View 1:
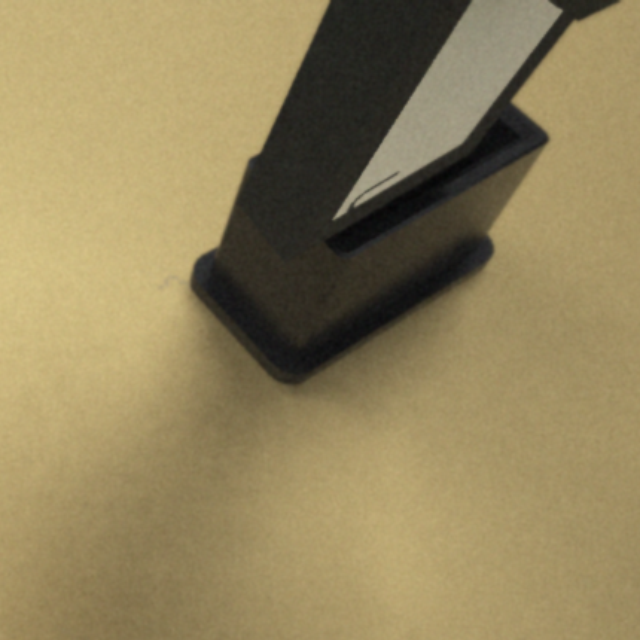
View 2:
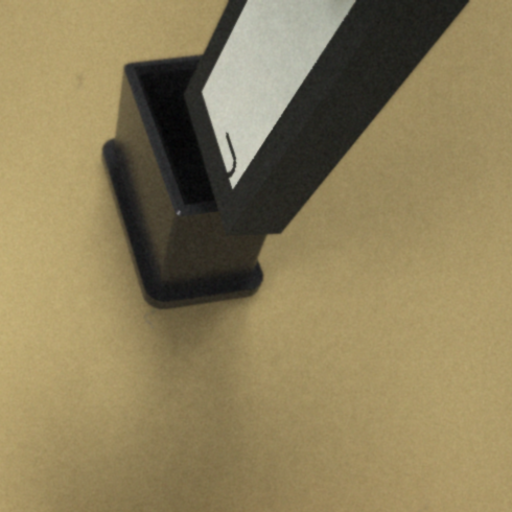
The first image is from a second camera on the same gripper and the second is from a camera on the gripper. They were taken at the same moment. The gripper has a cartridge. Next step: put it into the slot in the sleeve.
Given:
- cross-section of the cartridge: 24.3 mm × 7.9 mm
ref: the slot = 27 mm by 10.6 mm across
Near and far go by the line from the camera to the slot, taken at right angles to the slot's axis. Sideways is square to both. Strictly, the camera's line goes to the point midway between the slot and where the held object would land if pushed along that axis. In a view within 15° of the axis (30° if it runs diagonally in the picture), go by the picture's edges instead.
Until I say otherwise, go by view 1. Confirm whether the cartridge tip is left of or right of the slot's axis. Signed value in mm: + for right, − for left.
-3.0

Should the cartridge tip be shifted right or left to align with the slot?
right

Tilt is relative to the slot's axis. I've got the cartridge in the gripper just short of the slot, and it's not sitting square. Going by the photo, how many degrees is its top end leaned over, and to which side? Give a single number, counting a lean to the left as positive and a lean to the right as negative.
-4.4°

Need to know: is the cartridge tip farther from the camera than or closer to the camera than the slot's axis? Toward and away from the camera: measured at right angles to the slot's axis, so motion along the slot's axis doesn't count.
closer

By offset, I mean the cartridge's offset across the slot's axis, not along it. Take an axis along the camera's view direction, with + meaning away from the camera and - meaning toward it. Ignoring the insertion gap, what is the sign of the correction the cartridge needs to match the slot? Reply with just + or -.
+

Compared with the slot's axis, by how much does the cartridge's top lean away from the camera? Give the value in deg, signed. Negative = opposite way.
-9.7

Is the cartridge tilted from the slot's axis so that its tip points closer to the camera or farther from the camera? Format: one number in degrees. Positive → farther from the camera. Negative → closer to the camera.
+9.7
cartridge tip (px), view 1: [355, 178]
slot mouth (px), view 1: [403, 147]
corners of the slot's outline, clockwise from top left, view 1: [276, 164], [455, 70], [524, 130], [346, 233]
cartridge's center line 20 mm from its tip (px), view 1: [436, 49]
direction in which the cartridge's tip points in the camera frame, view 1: [-0.07, 0.32, 0.94]
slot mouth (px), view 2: [198, 126]
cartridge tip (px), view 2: [229, 161]
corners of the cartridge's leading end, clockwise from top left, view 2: [183, 95], [233, 95], [280, 234], [225, 236]
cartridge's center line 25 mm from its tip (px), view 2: [315, 21]
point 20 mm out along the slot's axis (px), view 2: [226, 9]
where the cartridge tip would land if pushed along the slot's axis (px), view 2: [226, 171]
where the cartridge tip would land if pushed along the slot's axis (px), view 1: [349, 191]
